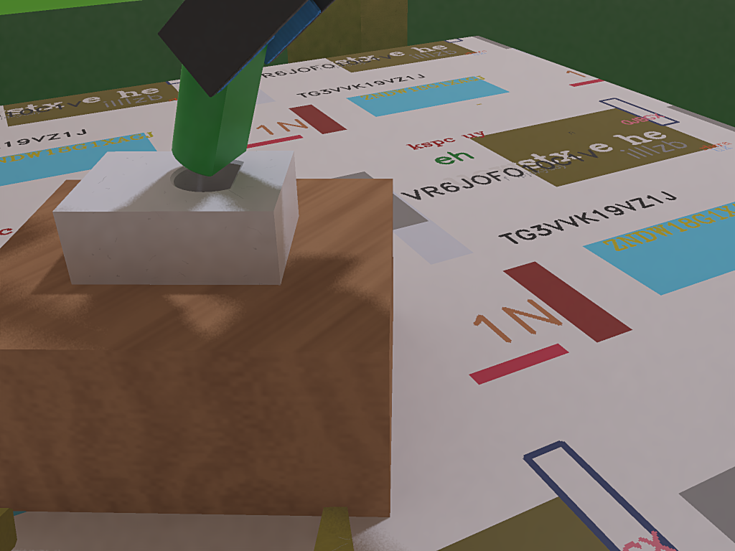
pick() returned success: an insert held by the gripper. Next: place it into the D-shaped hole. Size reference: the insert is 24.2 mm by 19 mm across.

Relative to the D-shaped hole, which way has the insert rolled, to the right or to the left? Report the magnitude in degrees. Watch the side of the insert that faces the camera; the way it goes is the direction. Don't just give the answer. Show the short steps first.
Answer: Across its tip, its midline runs from (188, 145) to (232, 168)
Matched to the D-shaped hole, that would run from (184, 149) to (236, 163)
So it's rolled about 21° to the left
=> 21° left
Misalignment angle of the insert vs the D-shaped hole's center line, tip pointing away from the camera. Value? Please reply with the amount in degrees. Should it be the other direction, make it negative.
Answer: +14
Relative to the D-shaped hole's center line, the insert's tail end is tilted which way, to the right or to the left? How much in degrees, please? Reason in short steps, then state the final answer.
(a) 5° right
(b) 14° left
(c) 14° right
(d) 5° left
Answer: Tip at (210, 156)
20 mm back along its center line: (219, 101)
If it were straight, that would be at (202, 94)
The difference has a component of 16.5 px to the right
At about 3.38 px/mm, that's 16.5 / 3.38 = 4.9 mm
Its tail end leans asin(4.9 / 20) = 14° that way, so its tip points to the left
=> c
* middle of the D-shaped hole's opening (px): (212, 174)
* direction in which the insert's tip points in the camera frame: [-0.27, 0.73, 0.63]
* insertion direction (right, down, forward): [0.02, 0.86, 0.51]
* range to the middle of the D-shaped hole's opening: 24.3 cm
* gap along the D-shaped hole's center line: 5.5 mm
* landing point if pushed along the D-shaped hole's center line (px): (212, 173)
